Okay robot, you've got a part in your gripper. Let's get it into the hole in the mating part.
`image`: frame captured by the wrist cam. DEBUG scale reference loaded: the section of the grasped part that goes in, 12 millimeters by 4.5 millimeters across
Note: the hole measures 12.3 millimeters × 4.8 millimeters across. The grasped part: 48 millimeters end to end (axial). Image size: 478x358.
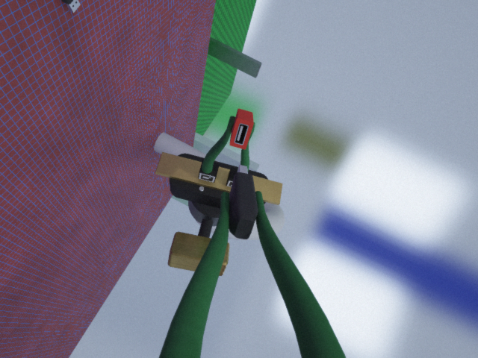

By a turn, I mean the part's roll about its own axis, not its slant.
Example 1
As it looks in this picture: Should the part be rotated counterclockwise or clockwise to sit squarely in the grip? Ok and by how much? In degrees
counterclockwise, 14°
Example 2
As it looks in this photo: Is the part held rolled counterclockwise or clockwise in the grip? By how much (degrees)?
clockwise, 14°
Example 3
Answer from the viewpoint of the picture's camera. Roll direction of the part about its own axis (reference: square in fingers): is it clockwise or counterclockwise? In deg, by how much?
clockwise, 14°
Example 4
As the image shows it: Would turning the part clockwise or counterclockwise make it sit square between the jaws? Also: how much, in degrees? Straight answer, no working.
counterclockwise, 14°
